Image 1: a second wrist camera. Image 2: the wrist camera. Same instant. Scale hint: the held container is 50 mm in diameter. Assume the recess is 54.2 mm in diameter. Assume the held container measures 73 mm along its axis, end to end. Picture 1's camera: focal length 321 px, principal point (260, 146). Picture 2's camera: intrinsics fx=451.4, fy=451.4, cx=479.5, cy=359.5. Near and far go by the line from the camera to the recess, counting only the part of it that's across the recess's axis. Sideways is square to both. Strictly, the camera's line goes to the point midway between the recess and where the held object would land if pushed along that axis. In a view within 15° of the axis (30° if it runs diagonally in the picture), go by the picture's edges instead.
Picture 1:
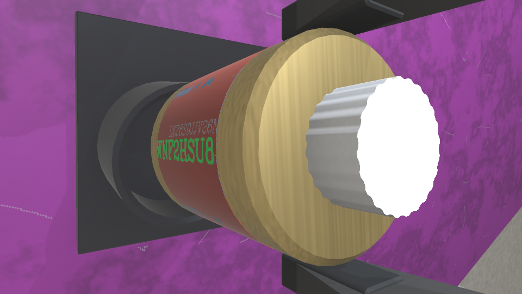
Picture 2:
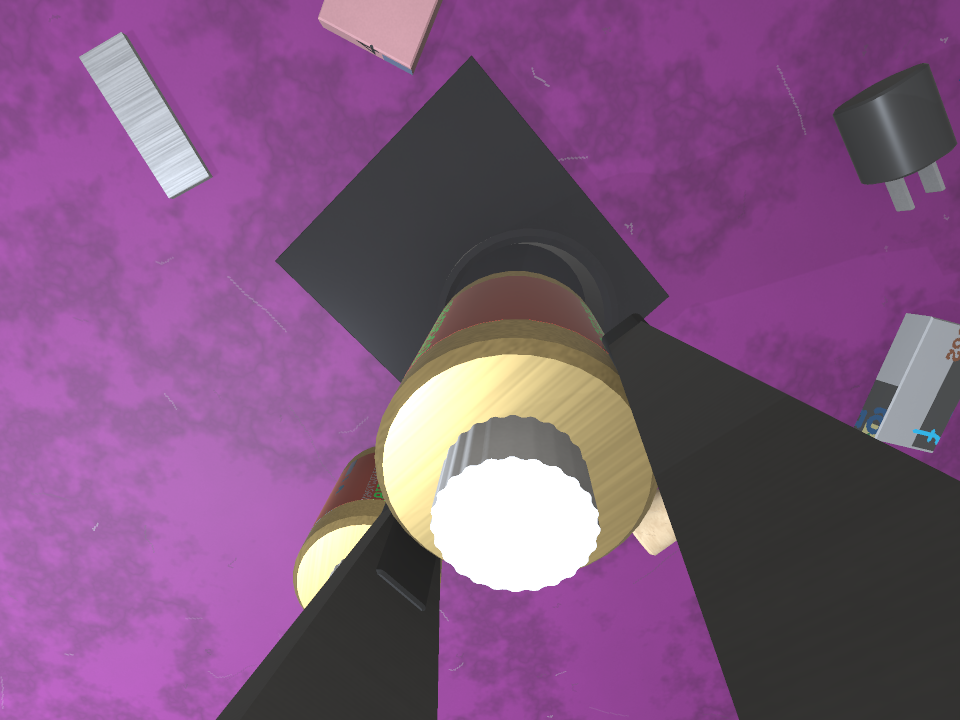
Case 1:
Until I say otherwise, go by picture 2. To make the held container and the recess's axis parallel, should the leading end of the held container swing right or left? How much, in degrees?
Left, 7°

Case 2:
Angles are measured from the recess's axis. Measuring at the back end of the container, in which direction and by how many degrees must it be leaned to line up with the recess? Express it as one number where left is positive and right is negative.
-7°

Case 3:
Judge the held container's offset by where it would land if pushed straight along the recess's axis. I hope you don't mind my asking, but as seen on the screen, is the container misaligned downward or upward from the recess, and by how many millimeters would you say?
Downward, 5.6 mm

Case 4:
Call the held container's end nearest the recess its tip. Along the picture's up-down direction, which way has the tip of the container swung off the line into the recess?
Upward
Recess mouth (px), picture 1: (191, 158)
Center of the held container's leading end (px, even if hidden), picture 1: (218, 147)
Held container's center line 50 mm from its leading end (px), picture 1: (313, 147)
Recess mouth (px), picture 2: (527, 323)
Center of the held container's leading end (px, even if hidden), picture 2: (515, 353)
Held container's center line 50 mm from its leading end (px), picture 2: (514, 444)
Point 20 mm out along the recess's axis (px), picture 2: (537, 334)
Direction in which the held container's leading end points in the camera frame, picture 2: [0.08, -0.37, 0.93]
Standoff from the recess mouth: 22.1 mm
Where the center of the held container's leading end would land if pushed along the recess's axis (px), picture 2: (507, 339)
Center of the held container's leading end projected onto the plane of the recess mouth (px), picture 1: (194, 137)
